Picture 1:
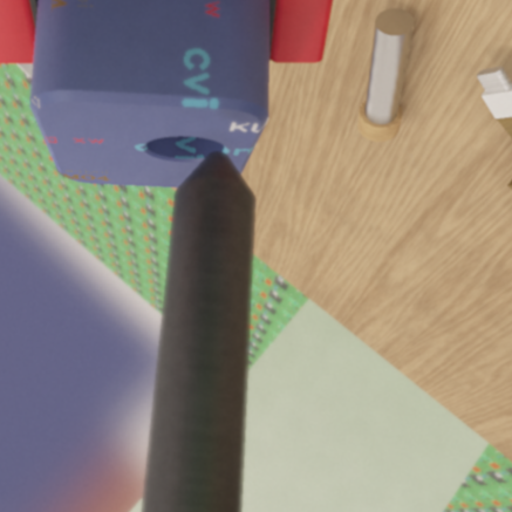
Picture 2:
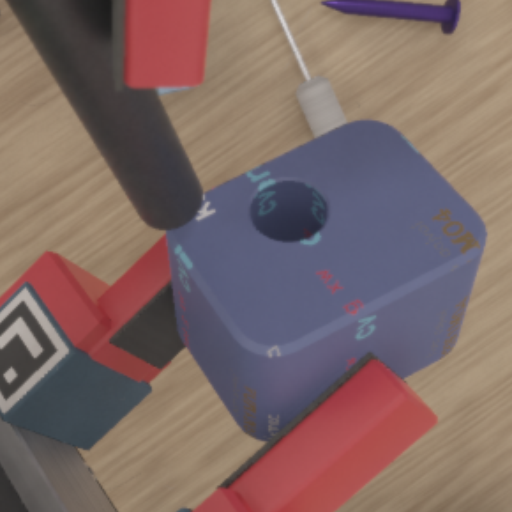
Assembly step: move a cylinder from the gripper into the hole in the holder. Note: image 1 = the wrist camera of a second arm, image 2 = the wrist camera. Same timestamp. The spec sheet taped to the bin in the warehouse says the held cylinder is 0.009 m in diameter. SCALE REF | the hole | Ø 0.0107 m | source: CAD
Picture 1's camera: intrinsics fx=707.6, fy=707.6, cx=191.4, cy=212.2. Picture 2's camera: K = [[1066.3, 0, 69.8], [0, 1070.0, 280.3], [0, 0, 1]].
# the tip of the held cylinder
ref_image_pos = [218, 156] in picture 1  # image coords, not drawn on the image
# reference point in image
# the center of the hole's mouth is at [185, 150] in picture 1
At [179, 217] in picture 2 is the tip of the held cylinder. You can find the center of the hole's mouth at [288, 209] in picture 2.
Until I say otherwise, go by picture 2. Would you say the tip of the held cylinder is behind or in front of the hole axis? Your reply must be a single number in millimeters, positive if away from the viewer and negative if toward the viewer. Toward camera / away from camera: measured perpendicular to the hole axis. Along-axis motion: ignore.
-4.8

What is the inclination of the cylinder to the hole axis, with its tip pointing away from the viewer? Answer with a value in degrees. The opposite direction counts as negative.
10

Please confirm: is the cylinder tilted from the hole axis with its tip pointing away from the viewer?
yes

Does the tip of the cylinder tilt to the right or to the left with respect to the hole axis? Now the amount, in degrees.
right, 10°
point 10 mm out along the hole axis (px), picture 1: [182, 222]
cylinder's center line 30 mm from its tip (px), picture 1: [197, 429]
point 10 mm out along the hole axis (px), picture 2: [290, 162]
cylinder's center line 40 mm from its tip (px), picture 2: [85, 45]
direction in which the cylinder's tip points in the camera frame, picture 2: [0.33, 0.38, 0.86]
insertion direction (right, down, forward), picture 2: [0.15, 0.55, 0.82]
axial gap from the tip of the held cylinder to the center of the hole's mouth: 5.5 mm
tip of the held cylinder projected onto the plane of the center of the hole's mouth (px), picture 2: [181, 241]
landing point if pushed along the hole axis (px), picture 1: [219, 110]

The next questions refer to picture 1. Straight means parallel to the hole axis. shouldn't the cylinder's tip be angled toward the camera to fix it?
yes

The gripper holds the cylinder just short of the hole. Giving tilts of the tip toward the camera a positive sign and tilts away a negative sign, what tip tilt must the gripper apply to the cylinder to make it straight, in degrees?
+14°
